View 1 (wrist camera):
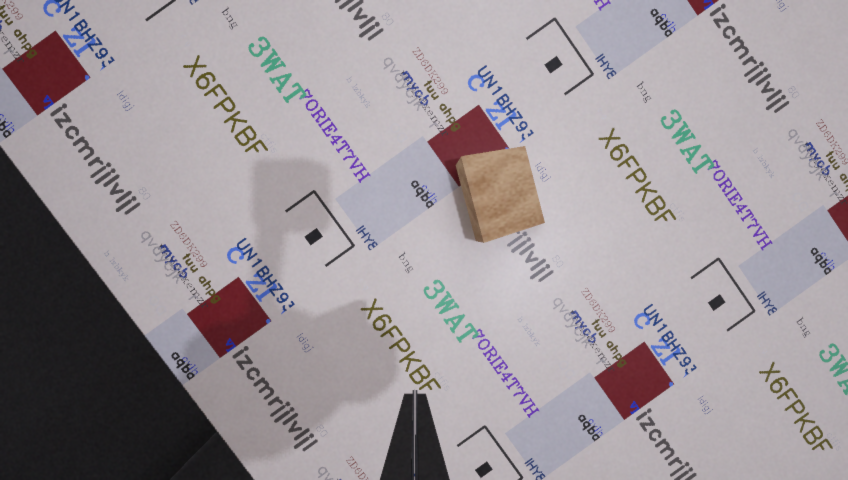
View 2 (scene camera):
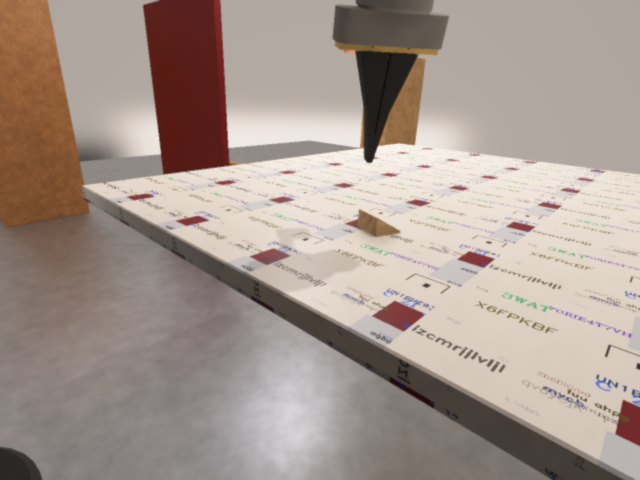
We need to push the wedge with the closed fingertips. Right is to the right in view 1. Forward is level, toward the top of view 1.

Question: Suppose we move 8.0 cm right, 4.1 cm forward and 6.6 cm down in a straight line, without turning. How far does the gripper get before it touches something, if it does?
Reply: All the way
